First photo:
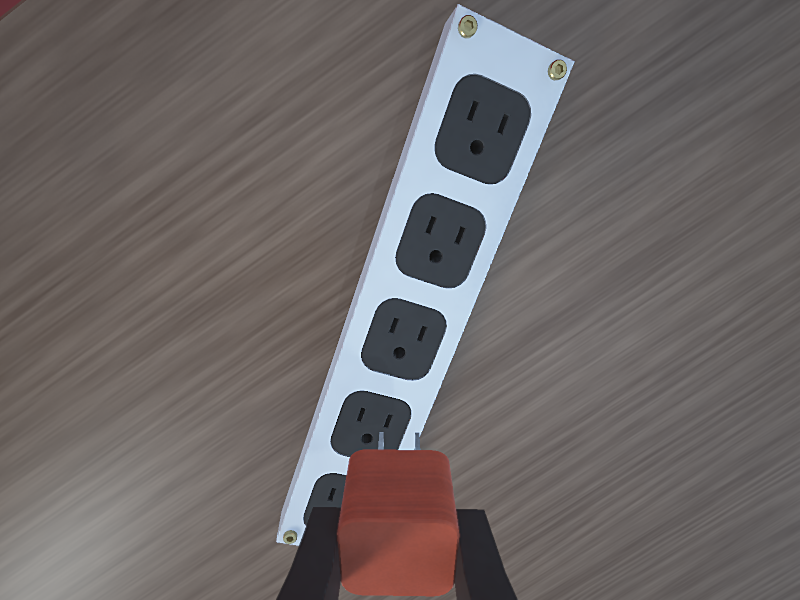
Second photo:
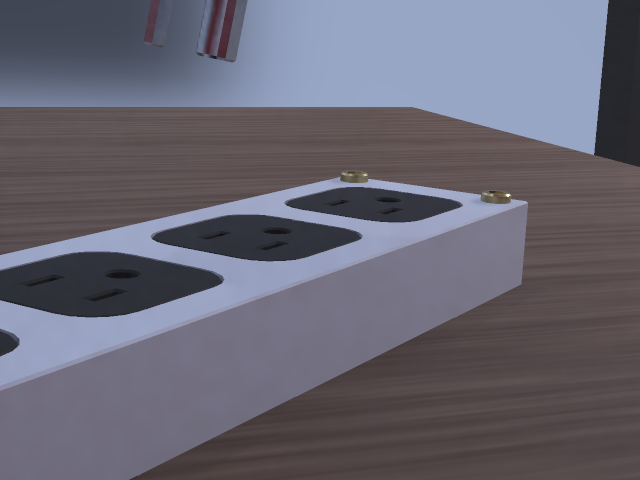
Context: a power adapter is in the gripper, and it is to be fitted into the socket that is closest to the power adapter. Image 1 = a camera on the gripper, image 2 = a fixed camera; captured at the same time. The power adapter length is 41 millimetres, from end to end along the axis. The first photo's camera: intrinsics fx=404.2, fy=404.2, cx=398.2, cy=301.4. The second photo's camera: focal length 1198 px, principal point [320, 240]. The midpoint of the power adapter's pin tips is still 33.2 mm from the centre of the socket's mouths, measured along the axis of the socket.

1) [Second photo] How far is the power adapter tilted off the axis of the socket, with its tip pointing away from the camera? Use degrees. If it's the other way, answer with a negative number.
-4

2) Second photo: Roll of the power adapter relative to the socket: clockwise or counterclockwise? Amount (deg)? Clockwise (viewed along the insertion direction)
20° counterclockwise

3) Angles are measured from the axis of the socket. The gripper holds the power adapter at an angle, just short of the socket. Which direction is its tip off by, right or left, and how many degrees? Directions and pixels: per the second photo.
Left, 10 degrees

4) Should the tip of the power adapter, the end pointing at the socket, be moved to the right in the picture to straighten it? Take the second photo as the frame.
Yes

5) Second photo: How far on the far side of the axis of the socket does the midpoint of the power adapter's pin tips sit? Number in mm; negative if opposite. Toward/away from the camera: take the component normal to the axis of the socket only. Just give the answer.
-9.8

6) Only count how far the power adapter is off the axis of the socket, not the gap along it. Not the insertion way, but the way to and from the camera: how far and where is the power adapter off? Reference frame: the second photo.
9.8 mm too close to the camera
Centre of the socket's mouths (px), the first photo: [371, 427]
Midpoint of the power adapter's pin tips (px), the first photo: [399, 449]
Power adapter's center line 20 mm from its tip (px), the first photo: [398, 495]
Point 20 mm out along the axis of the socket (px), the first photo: [374, 457]
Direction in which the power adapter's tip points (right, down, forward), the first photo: [0.01, -0.40, 0.92]
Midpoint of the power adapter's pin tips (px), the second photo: [198, 55]
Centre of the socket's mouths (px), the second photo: [258, 235]
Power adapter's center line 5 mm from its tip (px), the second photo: [204, 26]
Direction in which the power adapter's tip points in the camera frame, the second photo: [-0.20, 0.97, 0.13]
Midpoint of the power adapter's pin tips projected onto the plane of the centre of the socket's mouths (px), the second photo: [194, 245]
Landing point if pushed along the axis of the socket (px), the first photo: [389, 401]
